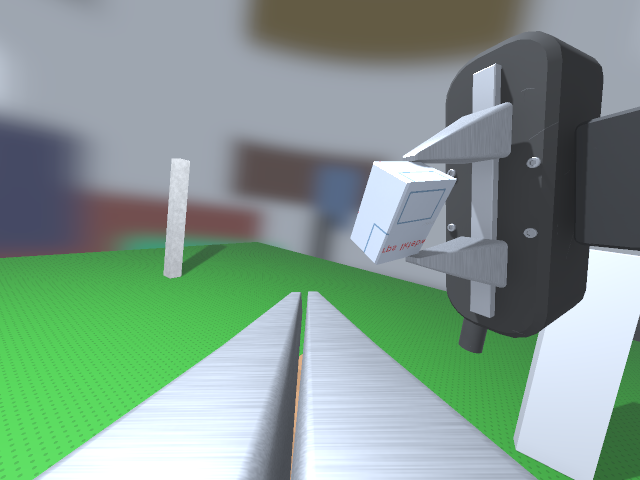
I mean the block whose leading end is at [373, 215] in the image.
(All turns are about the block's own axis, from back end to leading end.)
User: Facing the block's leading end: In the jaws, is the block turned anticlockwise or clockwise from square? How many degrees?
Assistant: Clockwise, 29°

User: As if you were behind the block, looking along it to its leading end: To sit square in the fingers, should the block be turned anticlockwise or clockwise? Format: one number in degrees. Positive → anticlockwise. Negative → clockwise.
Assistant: -29

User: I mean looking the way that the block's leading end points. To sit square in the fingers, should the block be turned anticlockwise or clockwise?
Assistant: Clockwise
